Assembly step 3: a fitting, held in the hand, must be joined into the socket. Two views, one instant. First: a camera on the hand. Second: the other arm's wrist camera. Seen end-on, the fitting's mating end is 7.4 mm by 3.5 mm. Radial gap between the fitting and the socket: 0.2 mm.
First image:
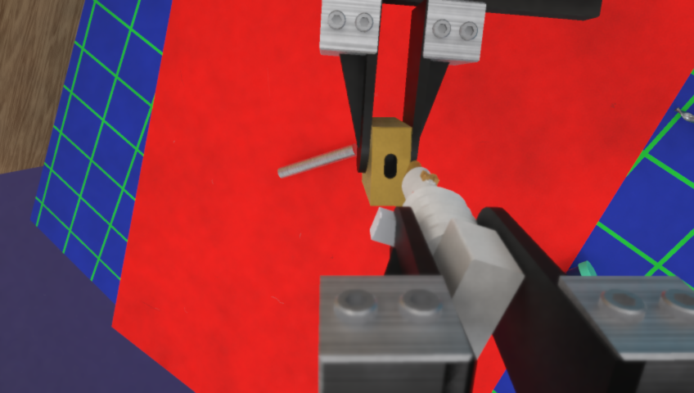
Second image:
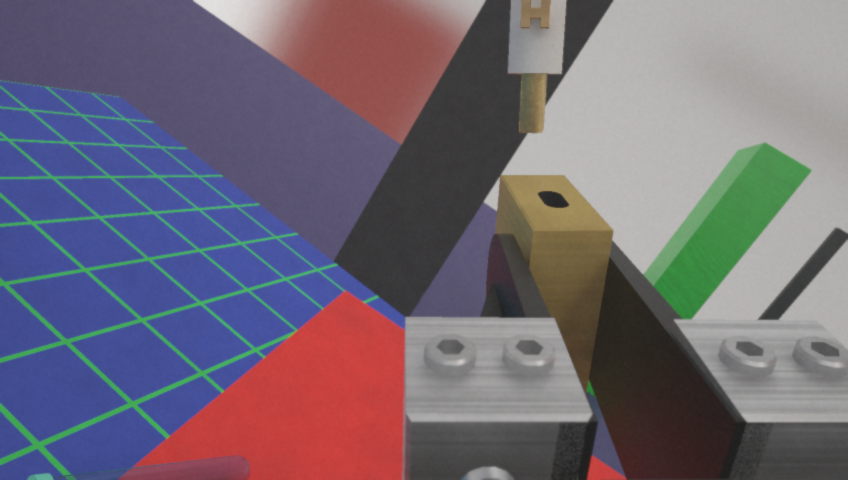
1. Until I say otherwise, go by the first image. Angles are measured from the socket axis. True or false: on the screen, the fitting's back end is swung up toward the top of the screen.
False
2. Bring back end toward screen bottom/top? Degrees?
Toward screen top, 10°
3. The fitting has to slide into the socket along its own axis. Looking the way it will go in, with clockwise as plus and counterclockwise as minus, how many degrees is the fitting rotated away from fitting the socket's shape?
+18°
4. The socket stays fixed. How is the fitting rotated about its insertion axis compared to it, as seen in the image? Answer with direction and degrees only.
clockwise 18 degrees
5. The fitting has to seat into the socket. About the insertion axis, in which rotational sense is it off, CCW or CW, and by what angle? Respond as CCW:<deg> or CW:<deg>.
CW:18
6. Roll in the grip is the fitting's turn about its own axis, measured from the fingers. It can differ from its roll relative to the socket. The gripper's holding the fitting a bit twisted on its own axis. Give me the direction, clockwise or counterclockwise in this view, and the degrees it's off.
Clockwise, 18°
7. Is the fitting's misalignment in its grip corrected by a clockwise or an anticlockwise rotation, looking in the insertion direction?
Anticlockwise
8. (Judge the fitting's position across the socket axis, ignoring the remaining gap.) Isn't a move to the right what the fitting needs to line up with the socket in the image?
No
